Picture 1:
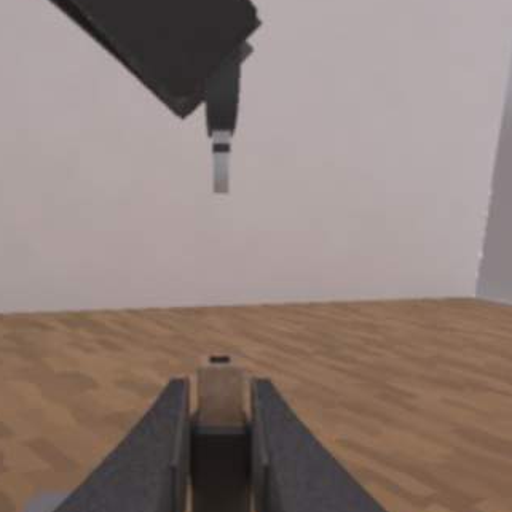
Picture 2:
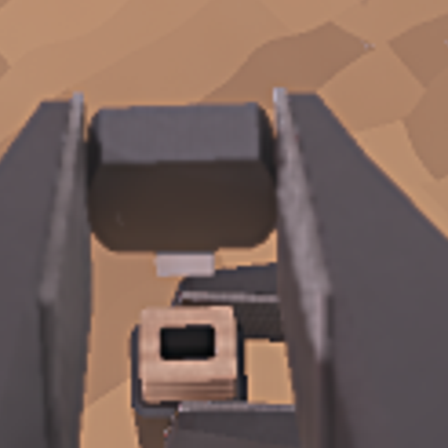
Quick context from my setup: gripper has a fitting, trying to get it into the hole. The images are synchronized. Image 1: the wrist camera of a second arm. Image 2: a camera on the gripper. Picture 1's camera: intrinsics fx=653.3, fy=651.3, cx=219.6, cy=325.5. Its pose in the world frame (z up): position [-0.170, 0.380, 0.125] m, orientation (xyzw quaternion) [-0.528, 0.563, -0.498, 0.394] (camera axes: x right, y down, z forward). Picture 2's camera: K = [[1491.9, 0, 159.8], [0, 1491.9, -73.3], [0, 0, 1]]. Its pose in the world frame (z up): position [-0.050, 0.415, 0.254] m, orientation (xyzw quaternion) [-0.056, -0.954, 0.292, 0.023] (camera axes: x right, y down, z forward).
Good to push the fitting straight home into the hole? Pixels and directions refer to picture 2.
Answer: Yes. It's lined up and straight, so guide it straight in.

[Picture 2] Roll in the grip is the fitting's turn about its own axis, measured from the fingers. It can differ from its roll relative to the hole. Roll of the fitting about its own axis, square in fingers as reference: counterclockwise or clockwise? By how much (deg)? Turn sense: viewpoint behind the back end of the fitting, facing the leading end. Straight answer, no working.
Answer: 0 deg
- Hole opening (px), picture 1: [219, 359]
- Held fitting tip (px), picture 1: [221, 192]
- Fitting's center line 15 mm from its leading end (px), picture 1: [221, 99]
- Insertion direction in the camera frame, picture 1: [0.00, 0.99, 0.16]
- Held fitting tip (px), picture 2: [185, 260]
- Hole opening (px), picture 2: [187, 342]
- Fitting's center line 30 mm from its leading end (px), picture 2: [179, 137]
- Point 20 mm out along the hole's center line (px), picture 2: [186, 290]
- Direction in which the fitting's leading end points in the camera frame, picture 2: [0.03, 0.49, 0.87]
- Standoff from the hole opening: 28.7 mm
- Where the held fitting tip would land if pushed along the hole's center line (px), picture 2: [187, 339]
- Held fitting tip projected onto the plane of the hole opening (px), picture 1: [221, 359]

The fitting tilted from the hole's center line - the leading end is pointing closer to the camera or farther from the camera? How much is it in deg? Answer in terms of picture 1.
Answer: 0 deg

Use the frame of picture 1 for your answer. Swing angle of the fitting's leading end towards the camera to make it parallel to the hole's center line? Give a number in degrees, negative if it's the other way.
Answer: 0
